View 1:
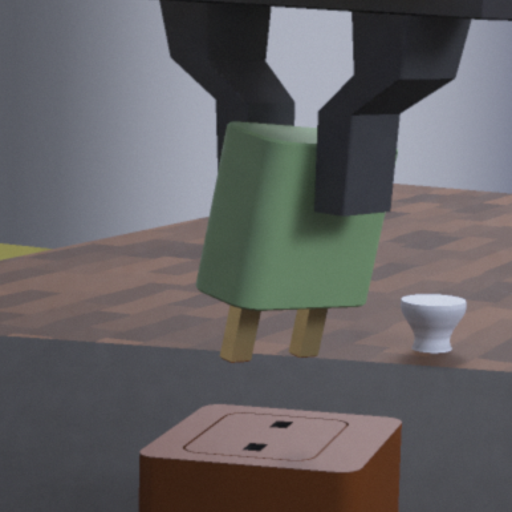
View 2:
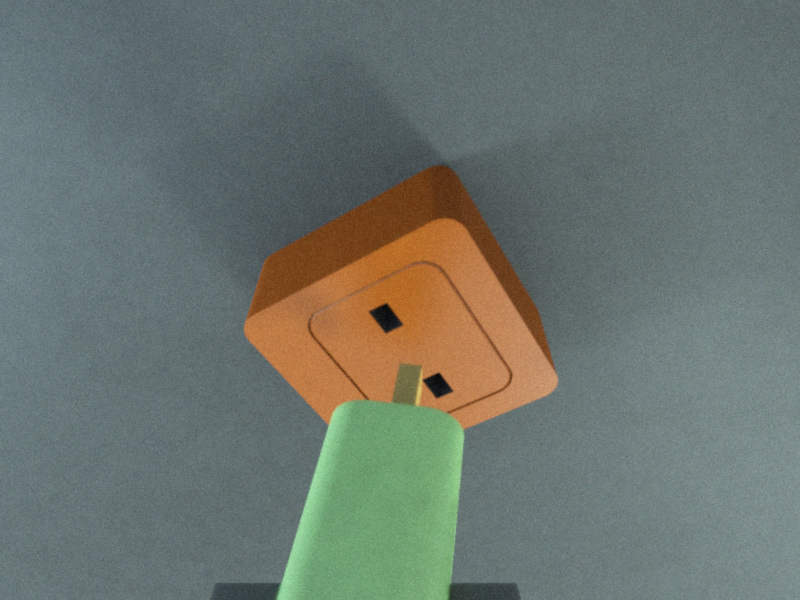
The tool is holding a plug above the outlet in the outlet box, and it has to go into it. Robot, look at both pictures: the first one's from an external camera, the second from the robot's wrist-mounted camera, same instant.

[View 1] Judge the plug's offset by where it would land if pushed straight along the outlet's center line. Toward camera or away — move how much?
1.3 mm away from the camera.

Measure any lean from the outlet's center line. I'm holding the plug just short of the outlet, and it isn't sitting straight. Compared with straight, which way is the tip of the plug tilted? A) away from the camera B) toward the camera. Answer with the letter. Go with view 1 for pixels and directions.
A

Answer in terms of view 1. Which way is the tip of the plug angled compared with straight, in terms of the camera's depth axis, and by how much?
Away from the camera, 3°

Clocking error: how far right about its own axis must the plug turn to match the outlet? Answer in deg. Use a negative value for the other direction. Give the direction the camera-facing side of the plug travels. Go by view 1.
31

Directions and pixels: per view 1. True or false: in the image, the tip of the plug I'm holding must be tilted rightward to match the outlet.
True
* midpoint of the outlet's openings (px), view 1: (268, 435)
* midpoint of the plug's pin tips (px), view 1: (269, 357)
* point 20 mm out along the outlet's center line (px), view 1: (271, 354)
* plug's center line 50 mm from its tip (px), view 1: (311, 155)
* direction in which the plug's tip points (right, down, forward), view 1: [-0.22, 0.96, 0.14]
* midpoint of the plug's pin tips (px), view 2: (410, 414)
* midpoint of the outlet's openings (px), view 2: (413, 353)
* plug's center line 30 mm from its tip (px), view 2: (383, 562)
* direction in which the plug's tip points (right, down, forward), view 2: [0.15, -0.64, 0.75]
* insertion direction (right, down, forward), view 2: [0.00, -0.58, 0.82]
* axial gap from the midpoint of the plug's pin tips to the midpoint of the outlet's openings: 19.4 mm
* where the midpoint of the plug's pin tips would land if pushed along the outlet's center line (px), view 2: (409, 349)
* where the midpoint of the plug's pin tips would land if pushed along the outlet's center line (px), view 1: (267, 436)

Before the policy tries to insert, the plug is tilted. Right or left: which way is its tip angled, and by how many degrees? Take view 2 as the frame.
Right, 9 degrees

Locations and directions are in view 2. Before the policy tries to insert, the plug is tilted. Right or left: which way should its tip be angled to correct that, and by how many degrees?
Left, 9 degrees
